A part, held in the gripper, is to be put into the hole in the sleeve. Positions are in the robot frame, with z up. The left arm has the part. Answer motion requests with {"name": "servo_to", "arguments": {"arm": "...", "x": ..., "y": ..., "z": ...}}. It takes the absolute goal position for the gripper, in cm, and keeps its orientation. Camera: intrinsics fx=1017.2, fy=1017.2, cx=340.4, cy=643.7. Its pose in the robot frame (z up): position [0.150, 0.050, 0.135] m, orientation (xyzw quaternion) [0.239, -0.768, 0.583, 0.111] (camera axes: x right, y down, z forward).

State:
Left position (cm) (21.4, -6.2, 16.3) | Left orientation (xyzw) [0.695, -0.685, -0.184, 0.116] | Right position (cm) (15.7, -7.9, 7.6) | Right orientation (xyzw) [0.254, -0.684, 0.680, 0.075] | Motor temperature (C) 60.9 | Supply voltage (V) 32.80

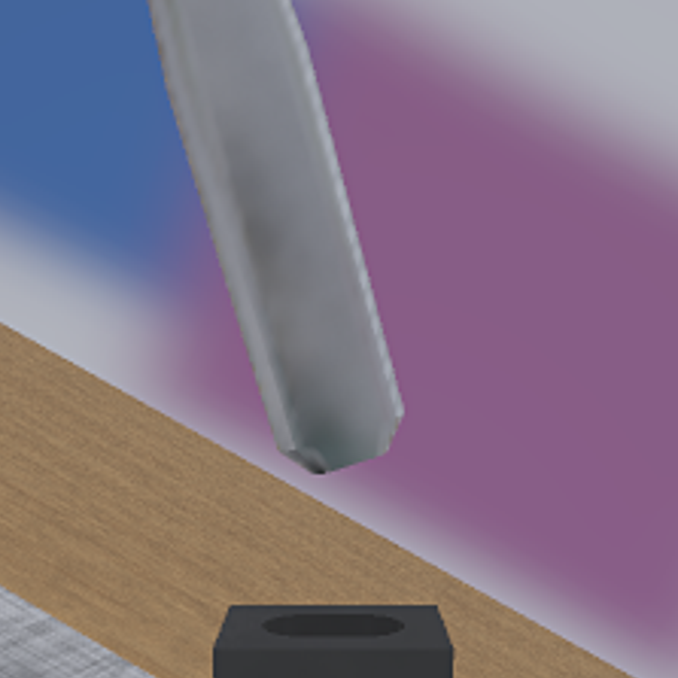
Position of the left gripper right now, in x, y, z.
(21.4, -6.2, 16.3)

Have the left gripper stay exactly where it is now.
{"name": "servo_to", "arguments": {"arm": "left", "x": 21.4, "y": -6.2, "z": 16.3}}

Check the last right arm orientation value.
[0.254, -0.684, 0.680, 0.075]
